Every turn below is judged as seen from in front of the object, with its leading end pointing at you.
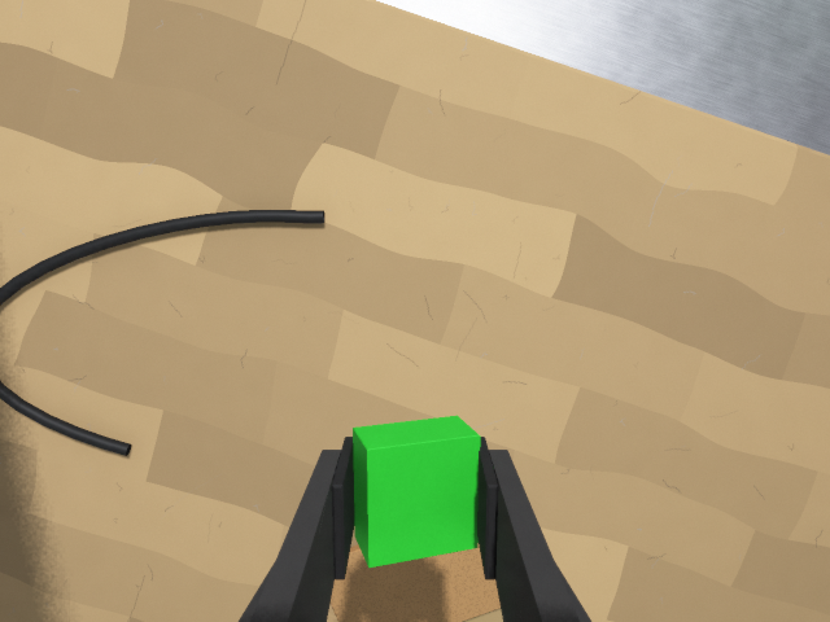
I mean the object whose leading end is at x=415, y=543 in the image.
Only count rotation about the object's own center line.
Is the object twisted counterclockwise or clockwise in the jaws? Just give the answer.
Clockwise

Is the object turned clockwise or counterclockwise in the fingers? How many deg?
Clockwise, 18°
